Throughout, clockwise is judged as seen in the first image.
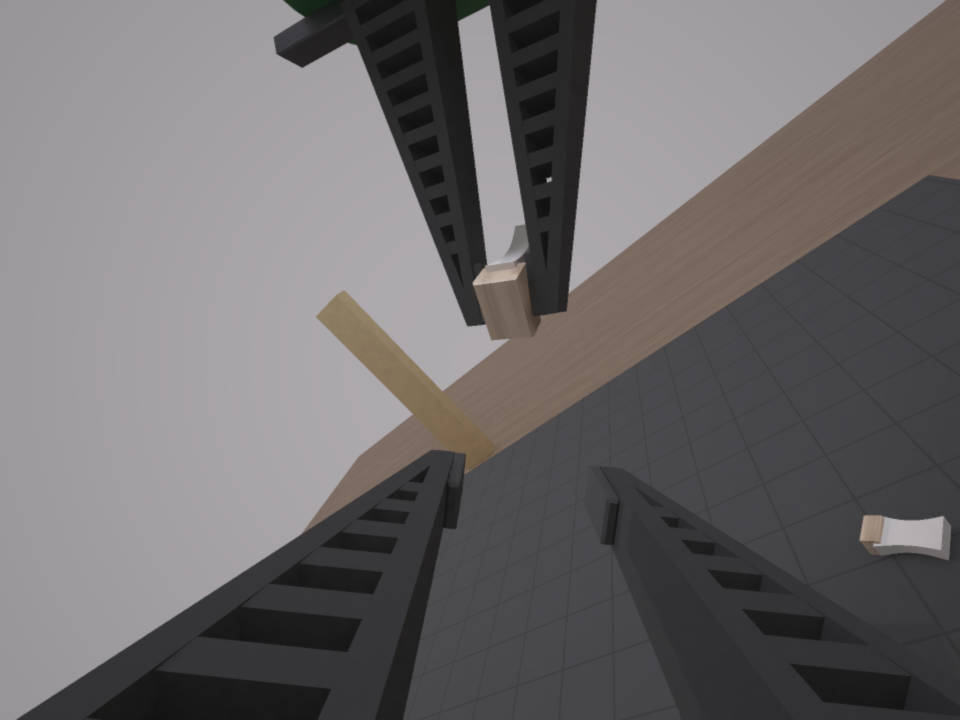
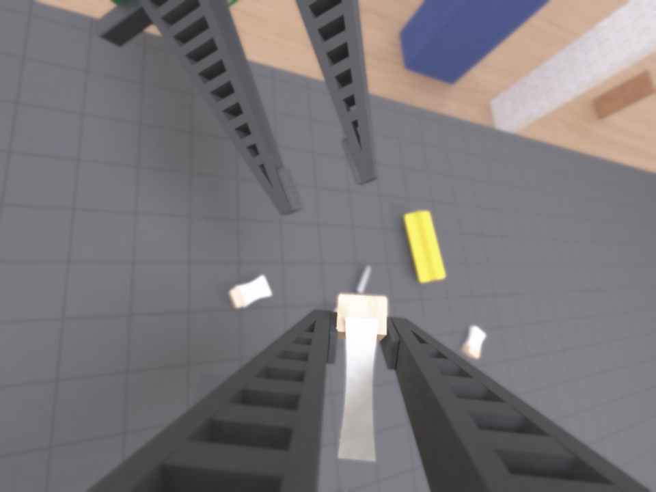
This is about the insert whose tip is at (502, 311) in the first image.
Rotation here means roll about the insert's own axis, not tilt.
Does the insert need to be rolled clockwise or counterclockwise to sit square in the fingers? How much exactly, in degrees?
counterclockwise, 4°
